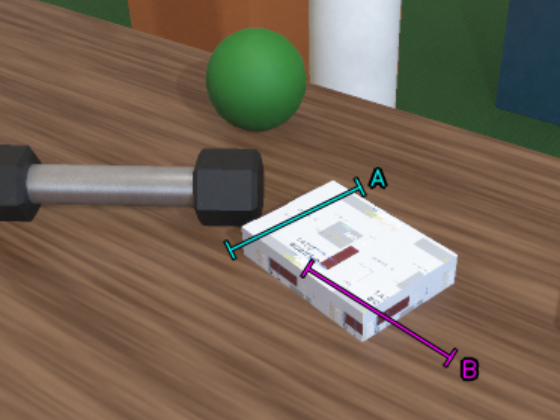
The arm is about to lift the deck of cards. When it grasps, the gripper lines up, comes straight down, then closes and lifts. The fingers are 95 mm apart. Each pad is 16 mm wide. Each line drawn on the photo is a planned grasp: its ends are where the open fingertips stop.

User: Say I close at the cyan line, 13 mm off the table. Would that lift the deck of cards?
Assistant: Yes
